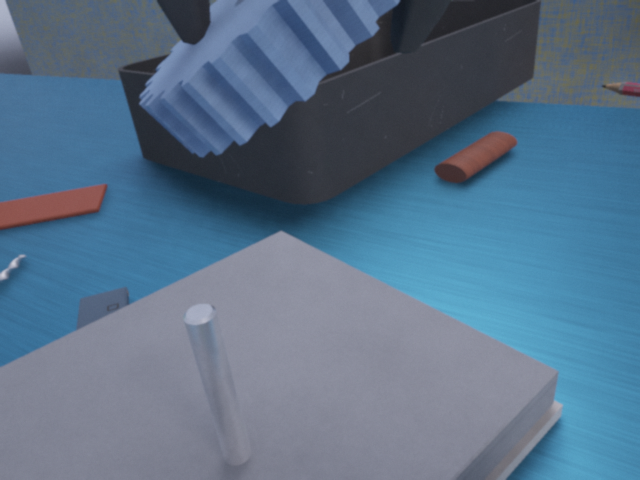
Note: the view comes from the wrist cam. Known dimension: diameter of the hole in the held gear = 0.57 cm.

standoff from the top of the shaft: 35.2 mm
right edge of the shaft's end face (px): (212, 309)
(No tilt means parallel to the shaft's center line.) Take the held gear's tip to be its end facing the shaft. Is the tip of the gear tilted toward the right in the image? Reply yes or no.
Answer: yes
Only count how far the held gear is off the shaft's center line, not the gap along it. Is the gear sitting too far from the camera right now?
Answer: Yes
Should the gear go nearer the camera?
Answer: Yes
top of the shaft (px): (199, 311)
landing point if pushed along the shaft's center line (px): (314, 236)
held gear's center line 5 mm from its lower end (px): (271, 25)
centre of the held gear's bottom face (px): (291, 50)
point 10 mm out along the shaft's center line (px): (185, 260)
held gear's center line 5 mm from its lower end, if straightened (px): (287, 17)
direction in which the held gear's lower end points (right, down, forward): [0.61, 0.60, 0.51]
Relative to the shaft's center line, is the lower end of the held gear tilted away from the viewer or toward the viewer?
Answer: away
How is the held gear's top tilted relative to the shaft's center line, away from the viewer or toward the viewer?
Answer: toward
